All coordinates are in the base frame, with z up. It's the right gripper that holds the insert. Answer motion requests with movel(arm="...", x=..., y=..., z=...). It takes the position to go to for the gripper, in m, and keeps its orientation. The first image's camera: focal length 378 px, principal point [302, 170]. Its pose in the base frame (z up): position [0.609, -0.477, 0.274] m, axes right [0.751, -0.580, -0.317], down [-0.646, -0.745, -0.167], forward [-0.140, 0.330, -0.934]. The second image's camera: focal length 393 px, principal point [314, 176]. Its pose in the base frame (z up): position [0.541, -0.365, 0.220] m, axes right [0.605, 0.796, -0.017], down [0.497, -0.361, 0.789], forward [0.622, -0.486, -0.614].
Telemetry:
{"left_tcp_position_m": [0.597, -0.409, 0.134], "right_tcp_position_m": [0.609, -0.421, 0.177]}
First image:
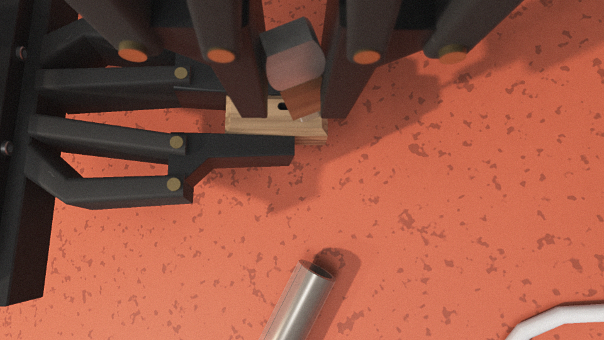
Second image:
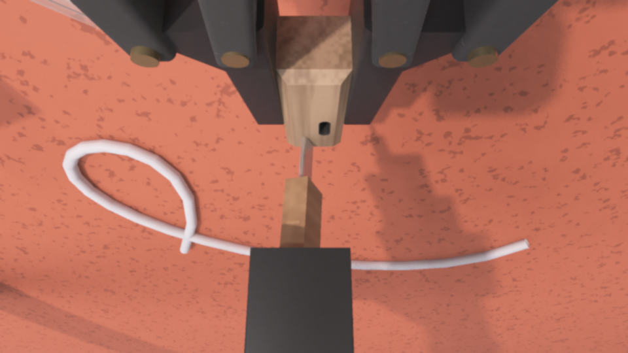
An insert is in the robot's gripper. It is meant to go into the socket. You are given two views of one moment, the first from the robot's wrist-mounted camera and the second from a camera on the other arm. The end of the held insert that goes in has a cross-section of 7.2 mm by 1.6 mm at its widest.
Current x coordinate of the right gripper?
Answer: 0.609 m

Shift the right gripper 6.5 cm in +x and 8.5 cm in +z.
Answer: movel(arm="right", x=0.674, y=-0.421, z=0.262)
